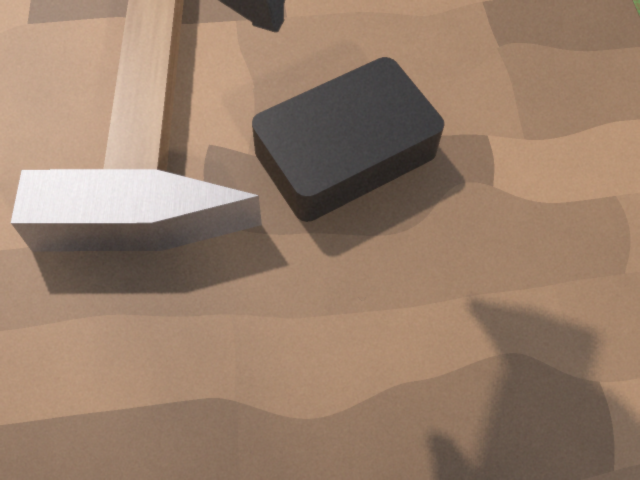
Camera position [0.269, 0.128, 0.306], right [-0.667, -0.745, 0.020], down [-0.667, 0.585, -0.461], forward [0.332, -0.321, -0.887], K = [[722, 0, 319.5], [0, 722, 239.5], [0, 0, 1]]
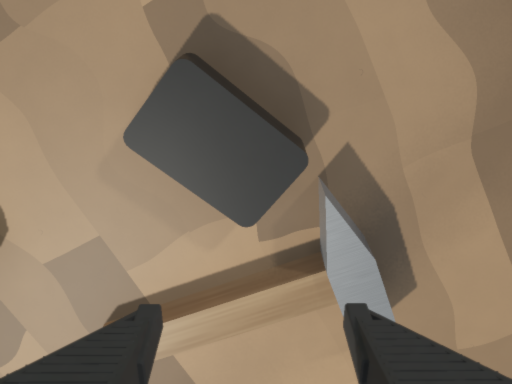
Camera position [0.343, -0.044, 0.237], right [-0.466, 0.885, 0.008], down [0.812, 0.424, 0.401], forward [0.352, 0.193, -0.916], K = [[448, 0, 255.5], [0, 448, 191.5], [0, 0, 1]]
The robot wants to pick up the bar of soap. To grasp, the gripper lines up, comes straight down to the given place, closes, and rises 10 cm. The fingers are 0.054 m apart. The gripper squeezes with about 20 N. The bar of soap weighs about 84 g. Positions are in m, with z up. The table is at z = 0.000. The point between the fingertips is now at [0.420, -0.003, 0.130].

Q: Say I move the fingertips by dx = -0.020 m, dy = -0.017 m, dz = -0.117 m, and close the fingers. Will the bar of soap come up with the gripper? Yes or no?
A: No

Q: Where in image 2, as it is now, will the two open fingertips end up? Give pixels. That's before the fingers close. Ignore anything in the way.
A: [189, 127] and [294, 126]
